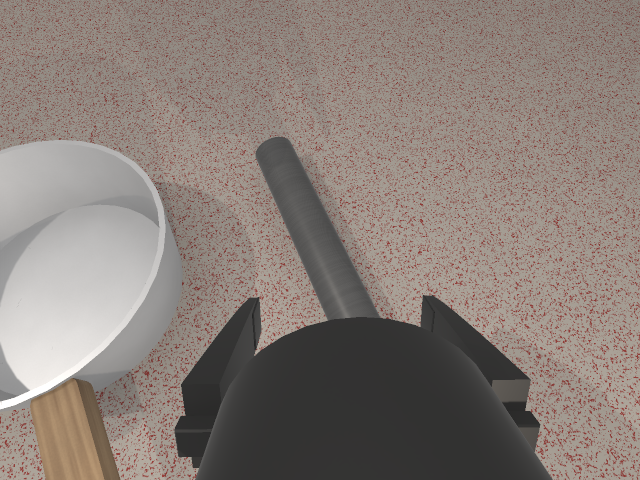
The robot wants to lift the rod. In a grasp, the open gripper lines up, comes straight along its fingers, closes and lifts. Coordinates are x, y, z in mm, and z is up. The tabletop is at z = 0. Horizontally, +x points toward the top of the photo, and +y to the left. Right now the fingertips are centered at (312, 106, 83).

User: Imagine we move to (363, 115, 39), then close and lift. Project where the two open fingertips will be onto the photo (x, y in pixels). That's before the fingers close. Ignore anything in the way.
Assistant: (263, 254) and (381, 252)

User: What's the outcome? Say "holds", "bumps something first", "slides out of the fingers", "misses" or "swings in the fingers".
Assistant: misses
